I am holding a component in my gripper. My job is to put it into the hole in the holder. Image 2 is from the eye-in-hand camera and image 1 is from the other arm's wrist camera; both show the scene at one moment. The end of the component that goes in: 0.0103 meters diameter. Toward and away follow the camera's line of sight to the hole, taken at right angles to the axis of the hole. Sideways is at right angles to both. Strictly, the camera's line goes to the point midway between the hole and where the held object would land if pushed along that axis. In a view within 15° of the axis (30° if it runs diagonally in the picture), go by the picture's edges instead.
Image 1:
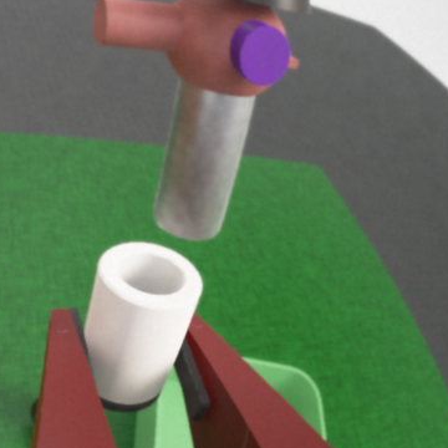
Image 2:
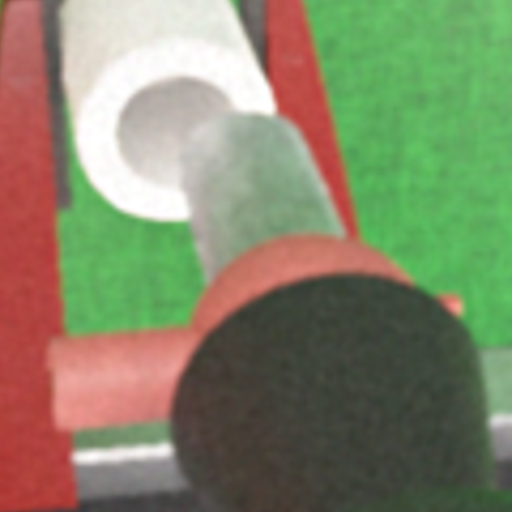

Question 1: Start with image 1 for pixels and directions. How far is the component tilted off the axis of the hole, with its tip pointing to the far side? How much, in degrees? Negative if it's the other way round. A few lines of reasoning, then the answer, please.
If it were straight, the component would be seen about 62° from end-on
It's seen about 62° from end-on
Its tail end leans 62 - 62 = 0°
Final answer: 0
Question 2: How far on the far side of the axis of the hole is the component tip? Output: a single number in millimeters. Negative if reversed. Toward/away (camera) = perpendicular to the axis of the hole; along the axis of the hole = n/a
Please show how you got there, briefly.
Image 1: tip at (185, 221), hole at (151, 271)
Image 2: tip at (242, 165), hole at (177, 133)
Let g be the gap along the axis, d the offset away from image 1's camera, and s the offset to the right in image 1
s ≈ 3.0 mm
In image 1 it looks 8.3 mm out along the axis: 0.83 g + 0.56 d - 0.01 s = 8.3
In image 2 it looks 3.8 mm out along the axis: 0.47 g - 0.66 d + 0.59 s = 3.8
Solving: g = 8.2 mm, d = 2.7 mm
Final answer: 2.7
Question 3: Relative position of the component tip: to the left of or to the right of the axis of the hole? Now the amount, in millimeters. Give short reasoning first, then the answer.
Tip at (185, 221), hole at (151, 271)
Gap along the axis ≈ 8.2 mm
Pushed straight in, it lands at (172, 267)
Its miss has a component of 19.6 px right
Scale that way ≈ 6.52 px/mm
Offset = 19.6 / 6.52 = 3.0 mm
Final answer: 3.0 mm right
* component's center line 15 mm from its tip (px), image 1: (209, 123)
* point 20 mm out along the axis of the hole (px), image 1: (181, 147)
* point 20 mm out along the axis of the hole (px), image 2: (215, 259)
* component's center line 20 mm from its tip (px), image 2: (292, 304)
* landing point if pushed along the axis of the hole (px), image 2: (225, 119)
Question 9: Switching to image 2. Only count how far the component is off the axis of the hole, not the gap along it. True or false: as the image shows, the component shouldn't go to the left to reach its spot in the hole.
False
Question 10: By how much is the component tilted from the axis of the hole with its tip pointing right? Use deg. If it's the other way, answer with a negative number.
0
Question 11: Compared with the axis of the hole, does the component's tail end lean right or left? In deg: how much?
0°
